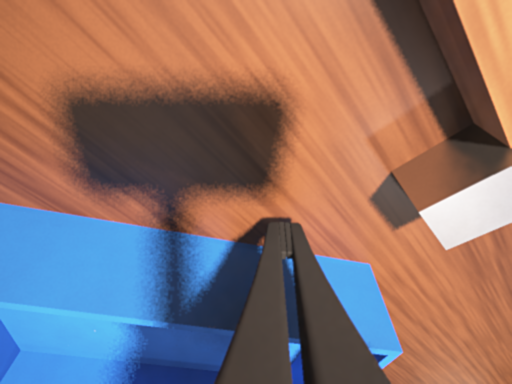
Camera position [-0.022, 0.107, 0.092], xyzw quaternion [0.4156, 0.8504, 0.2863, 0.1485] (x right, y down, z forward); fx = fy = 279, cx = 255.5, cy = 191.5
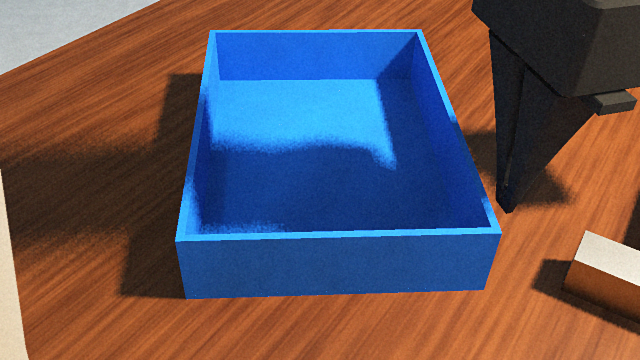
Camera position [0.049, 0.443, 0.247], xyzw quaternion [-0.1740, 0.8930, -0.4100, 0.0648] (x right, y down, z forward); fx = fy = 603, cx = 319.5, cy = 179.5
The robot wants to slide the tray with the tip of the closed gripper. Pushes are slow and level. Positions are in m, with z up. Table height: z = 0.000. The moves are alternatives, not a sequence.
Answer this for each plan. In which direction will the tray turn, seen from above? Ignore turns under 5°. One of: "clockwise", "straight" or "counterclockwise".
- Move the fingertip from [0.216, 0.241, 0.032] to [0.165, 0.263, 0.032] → counterclockwise
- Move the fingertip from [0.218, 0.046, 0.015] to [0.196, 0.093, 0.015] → straight
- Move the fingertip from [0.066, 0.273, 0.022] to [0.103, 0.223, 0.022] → straight
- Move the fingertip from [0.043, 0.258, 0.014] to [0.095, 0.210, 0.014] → straight
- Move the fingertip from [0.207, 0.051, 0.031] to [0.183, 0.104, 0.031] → straight
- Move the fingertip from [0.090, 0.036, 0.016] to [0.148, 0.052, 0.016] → counterclockwise
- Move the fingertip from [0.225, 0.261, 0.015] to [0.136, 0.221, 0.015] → counterclockwise
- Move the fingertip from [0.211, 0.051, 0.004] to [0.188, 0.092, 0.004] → straight
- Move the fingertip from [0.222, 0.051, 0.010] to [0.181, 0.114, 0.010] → straight
